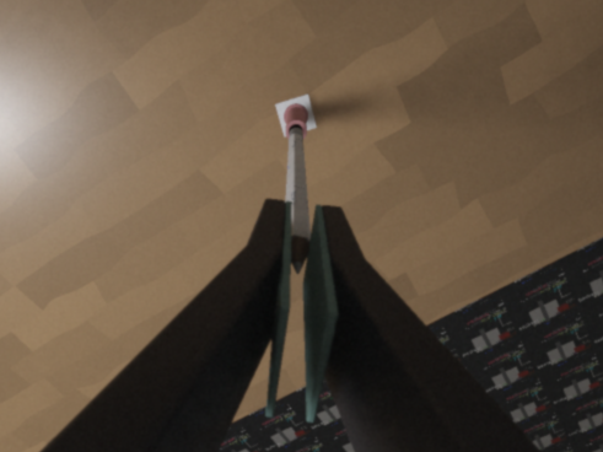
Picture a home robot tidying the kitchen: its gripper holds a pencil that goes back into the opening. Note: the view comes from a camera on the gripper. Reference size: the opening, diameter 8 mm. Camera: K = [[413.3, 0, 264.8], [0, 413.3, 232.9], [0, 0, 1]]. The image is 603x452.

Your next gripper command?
It's lined up and straight, so slide it straight in.

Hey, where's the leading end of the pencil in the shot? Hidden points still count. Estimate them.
(296, 134)

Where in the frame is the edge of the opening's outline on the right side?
(303, 131)

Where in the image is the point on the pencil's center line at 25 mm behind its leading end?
(296, 145)

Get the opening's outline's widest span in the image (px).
15

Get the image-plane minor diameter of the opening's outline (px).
14

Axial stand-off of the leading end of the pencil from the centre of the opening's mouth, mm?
Can't tell exactly when looking along the axis: probably 0 to 14 mm. A look from the side would settle it.

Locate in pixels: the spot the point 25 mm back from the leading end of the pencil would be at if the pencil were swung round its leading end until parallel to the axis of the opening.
(296, 145)

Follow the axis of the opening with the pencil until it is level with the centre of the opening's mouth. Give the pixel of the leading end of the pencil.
(296, 131)
